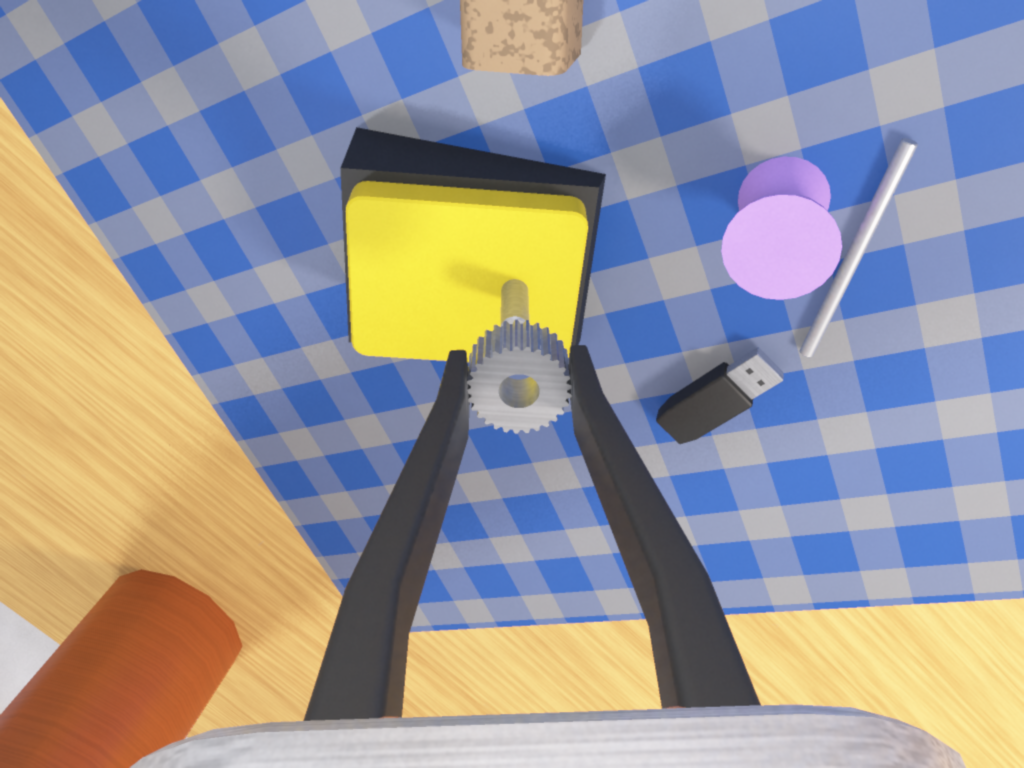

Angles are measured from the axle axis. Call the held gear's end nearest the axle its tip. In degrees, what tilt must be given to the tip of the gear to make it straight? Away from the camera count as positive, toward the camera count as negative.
-3°
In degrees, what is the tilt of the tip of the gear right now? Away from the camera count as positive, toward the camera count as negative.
+3°
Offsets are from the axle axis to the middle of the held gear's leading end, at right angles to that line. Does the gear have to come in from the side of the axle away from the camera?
No
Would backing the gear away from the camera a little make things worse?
No
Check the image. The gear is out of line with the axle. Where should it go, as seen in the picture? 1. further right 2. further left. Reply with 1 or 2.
2
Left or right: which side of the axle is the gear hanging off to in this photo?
right
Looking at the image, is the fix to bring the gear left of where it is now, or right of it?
The fix is to bring it left.
